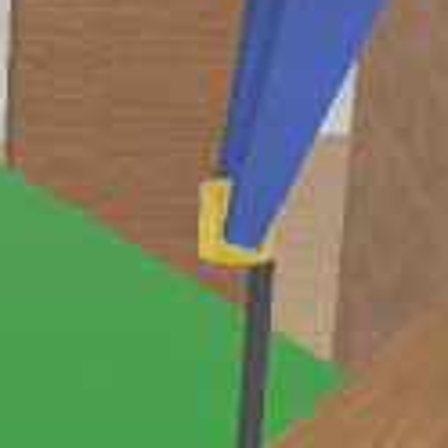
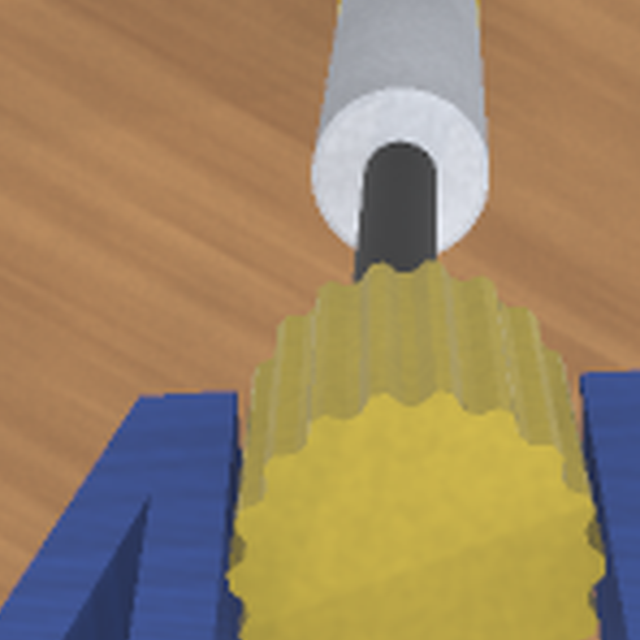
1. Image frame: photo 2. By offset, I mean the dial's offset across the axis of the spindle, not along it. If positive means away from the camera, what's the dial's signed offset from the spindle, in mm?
-6 mm
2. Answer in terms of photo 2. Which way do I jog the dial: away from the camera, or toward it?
away
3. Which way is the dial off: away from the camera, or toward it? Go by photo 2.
toward
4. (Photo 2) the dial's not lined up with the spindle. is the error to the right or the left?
to the right
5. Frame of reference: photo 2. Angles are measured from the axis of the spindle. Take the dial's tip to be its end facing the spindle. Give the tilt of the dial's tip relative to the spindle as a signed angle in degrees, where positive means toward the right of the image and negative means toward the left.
-1.7°
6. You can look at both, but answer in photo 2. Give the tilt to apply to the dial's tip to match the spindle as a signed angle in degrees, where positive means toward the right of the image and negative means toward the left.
+1.7°
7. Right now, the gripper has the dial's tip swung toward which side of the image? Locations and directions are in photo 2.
Left
